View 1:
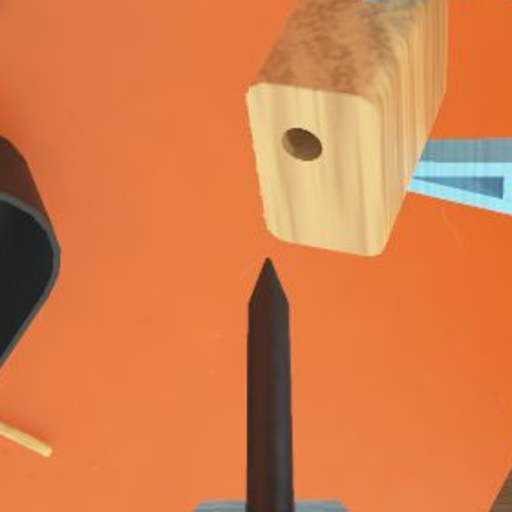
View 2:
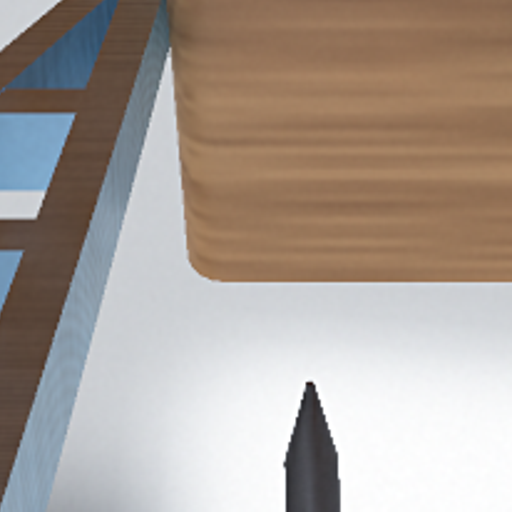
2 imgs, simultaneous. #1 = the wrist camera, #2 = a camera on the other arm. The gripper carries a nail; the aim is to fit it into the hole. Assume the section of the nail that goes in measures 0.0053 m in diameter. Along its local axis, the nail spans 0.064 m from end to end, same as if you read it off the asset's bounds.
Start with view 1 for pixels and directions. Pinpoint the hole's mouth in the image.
(301, 144)
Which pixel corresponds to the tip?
(268, 259)
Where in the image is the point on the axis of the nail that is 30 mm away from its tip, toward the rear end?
(269, 453)
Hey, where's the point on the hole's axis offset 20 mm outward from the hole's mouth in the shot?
(254, 242)
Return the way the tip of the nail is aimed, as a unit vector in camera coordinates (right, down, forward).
[0.00, -0.77, 0.63]
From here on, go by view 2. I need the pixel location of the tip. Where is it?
(310, 383)
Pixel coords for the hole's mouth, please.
(313, 179)
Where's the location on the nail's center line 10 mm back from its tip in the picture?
(312, 479)
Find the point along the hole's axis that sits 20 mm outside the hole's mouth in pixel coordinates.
(317, 333)
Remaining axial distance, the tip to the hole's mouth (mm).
23.1 mm
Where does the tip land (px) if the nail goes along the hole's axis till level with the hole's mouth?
(304, 205)
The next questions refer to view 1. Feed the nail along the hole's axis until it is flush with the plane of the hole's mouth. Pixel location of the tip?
(322, 144)
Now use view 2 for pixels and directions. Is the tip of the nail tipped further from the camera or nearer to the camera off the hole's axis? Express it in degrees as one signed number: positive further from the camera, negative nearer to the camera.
20
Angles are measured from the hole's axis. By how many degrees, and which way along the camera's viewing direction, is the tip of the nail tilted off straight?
20° away from the camera
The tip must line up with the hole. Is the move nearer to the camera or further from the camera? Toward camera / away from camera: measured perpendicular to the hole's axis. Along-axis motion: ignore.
Further
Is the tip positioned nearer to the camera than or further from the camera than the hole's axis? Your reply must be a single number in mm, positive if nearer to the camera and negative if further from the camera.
3.1
